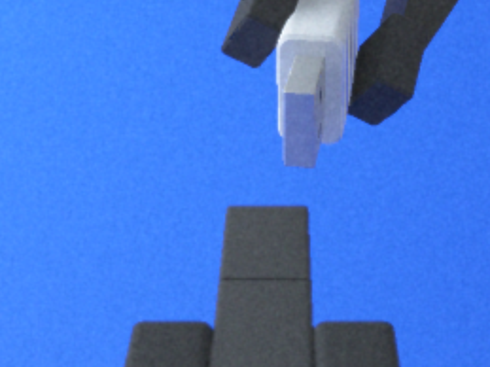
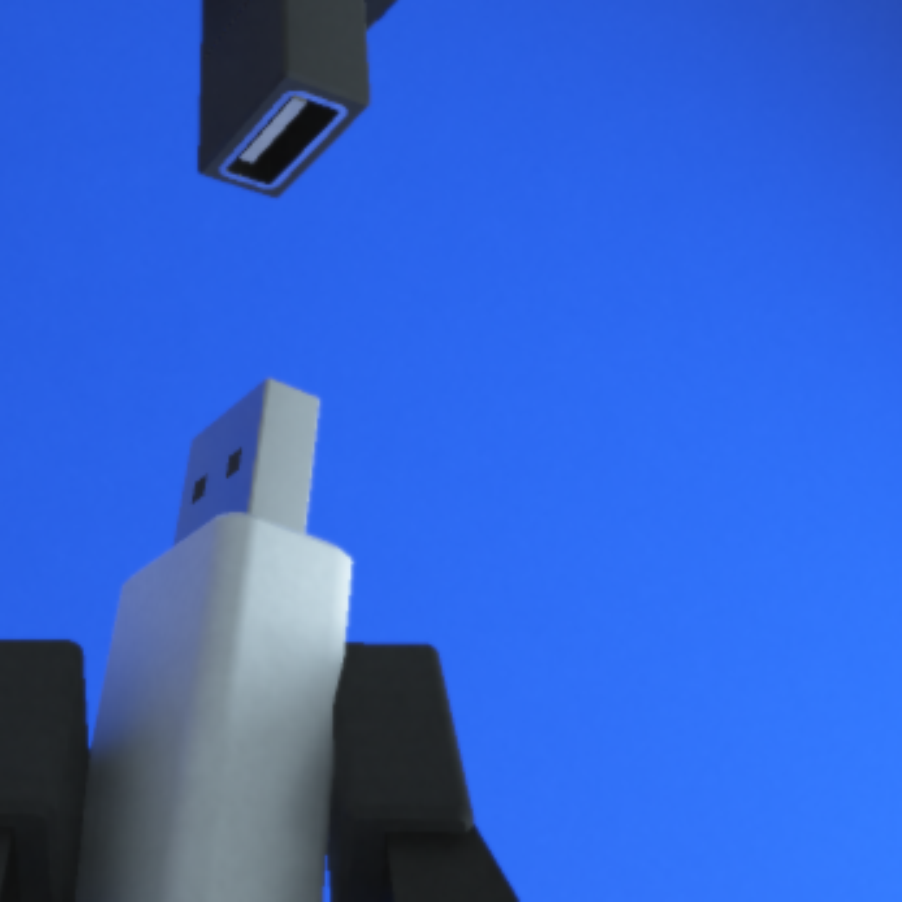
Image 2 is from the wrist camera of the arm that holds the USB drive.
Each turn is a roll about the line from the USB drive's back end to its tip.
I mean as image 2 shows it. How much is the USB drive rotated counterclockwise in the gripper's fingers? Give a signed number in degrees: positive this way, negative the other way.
-28.8

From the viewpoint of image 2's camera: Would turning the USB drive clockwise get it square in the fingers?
No
